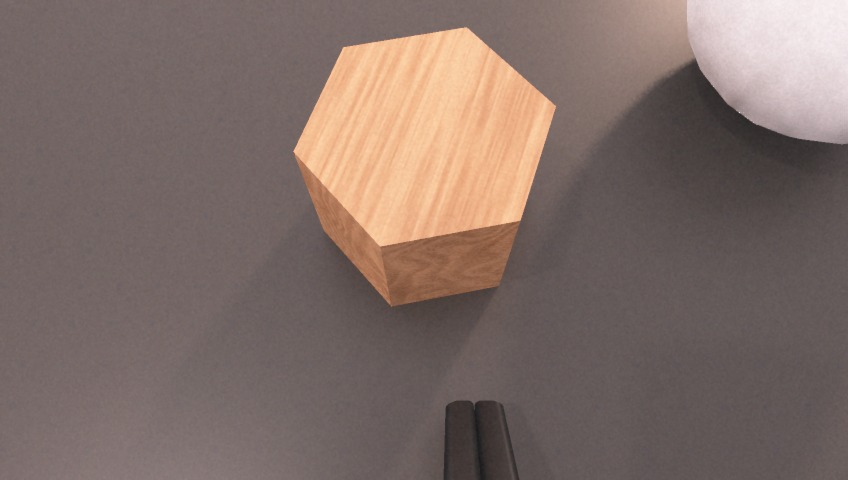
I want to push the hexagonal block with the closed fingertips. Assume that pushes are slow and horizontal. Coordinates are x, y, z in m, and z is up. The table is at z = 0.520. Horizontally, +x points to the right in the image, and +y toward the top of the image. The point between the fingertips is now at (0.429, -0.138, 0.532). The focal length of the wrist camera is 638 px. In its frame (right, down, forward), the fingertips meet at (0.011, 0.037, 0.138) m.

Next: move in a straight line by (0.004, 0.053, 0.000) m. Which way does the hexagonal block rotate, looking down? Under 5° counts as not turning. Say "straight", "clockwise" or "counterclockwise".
counterclockwise

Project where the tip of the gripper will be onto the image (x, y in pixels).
(484, 192)

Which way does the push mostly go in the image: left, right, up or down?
up

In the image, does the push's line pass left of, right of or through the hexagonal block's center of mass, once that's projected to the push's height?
Right of it
